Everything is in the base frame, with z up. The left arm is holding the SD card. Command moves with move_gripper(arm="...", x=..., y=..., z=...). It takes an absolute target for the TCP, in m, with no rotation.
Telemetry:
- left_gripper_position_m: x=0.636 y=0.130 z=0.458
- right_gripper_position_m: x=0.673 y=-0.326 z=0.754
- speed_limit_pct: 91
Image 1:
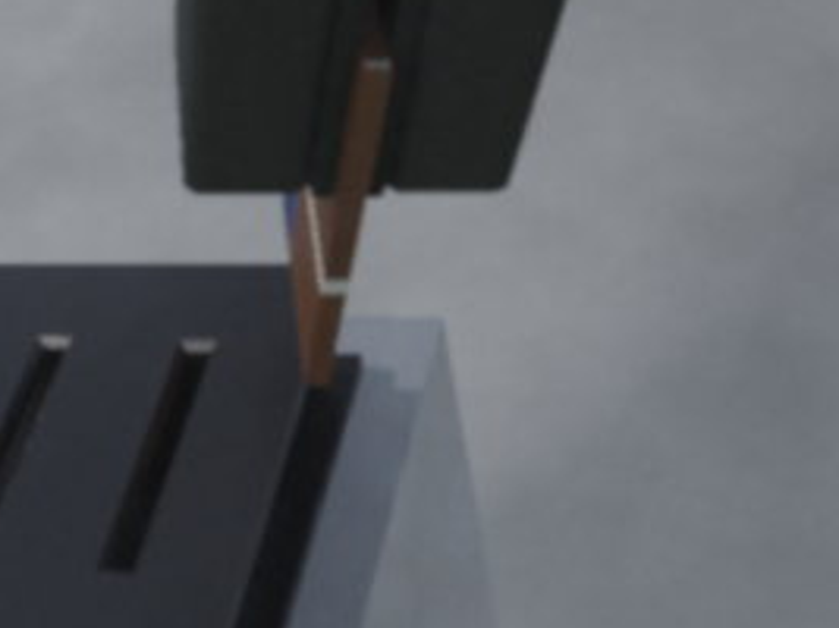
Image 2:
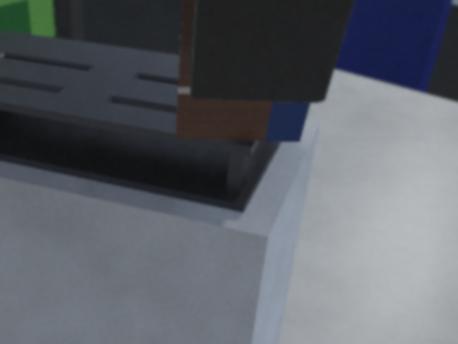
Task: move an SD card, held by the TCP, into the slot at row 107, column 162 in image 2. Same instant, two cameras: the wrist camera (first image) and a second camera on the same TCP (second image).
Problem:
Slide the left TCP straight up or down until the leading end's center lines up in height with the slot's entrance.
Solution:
move_gripper(arm="left", x=0.636, y=0.130, z=0.458)
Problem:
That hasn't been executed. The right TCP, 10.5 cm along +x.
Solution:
move_gripper(arm="right", x=0.778, y=-0.326, z=0.754)
